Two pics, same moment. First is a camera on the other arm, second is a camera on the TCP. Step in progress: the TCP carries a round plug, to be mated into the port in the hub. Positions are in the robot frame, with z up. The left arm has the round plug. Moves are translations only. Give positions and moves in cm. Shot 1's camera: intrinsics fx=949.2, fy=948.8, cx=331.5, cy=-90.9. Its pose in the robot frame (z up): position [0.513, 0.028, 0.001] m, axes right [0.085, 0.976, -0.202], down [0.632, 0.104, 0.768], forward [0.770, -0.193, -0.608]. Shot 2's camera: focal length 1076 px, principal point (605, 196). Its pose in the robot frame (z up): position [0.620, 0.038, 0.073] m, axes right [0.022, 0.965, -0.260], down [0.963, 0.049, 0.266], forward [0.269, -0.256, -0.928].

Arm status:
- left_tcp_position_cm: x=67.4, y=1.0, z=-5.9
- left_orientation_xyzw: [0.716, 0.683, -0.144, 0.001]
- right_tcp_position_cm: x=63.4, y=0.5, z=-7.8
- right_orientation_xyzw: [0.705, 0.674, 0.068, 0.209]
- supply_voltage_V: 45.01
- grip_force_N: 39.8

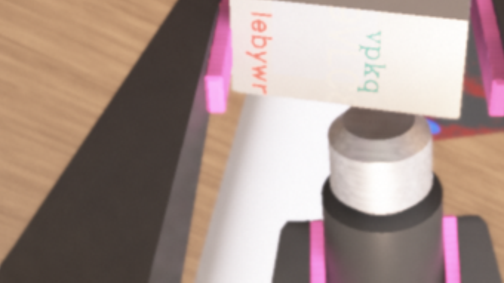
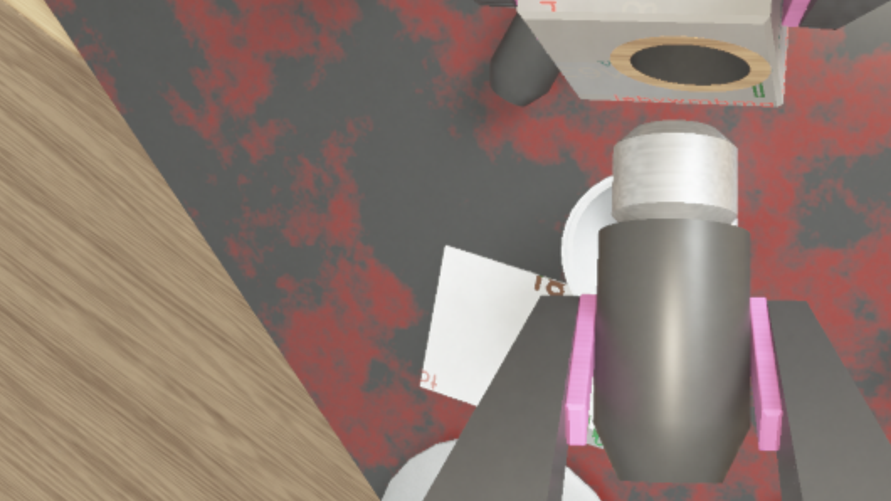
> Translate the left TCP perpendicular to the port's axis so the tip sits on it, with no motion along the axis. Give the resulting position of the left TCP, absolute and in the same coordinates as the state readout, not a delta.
x=67.5, y=1.1, z=-6.2
